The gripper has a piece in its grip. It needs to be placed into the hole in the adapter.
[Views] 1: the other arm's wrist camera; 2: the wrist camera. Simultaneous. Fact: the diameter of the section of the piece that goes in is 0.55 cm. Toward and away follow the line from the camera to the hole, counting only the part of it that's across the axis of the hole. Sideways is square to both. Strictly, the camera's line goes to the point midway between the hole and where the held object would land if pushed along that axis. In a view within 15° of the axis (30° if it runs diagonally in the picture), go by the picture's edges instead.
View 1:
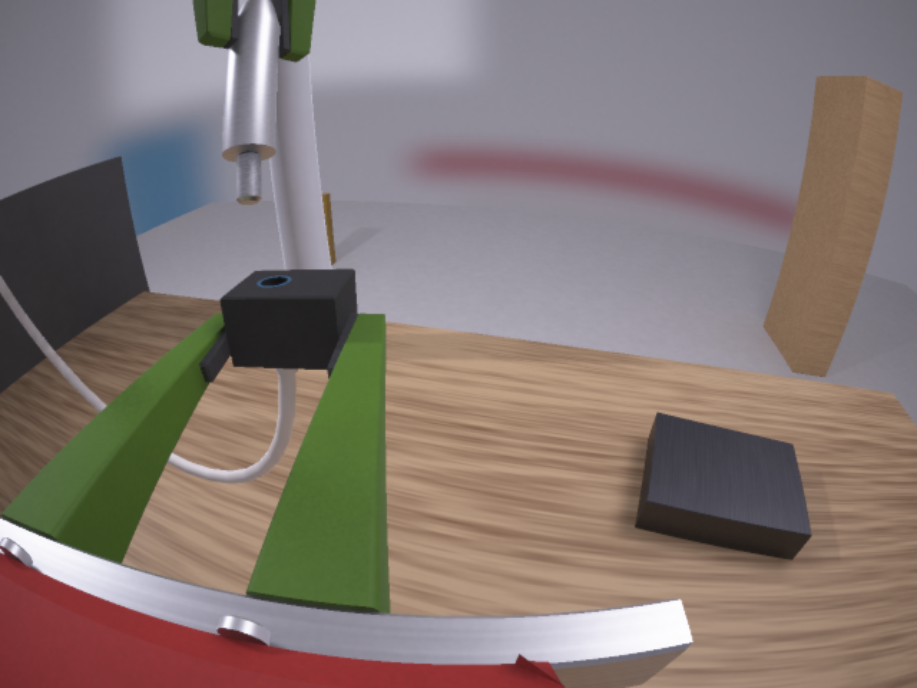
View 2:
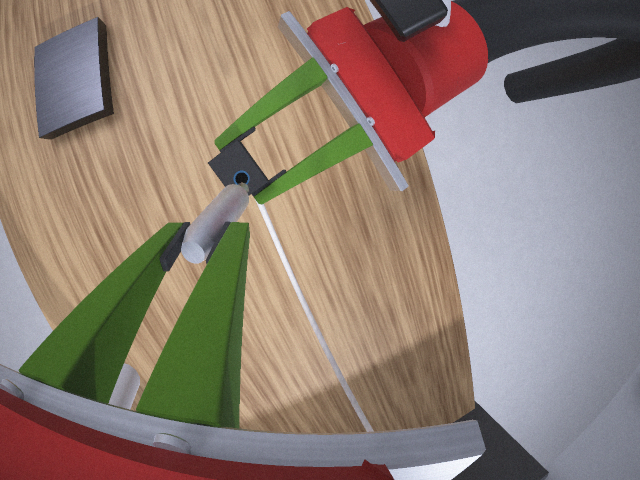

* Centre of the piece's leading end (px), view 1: (249, 202)
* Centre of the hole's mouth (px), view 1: (274, 281)
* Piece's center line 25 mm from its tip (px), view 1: (250, 96)
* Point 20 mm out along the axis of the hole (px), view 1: (265, 189)
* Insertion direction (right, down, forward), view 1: [-0.02, 0.90, 0.44]
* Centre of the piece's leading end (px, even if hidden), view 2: (243, 188)
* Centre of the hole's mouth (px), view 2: (241, 178)
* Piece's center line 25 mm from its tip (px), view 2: (222, 213)
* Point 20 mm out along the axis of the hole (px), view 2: (237, 181)
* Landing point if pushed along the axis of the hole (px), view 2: (246, 185)
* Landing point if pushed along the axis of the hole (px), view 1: (258, 281)

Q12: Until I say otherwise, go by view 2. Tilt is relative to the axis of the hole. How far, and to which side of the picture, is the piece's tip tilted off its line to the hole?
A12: 13° to the right

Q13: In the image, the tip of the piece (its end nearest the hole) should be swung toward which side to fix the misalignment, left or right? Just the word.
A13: left

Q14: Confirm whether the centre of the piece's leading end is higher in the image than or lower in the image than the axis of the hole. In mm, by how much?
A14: 3 mm lower

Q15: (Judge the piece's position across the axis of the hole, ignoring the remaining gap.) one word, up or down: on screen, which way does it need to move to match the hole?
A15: up

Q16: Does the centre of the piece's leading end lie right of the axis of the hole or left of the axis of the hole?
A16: Right

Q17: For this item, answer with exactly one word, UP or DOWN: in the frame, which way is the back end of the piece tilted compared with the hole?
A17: DOWN

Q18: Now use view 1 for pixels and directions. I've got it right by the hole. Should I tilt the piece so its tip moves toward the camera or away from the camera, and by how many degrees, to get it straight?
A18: Tip away from the camera, 21°
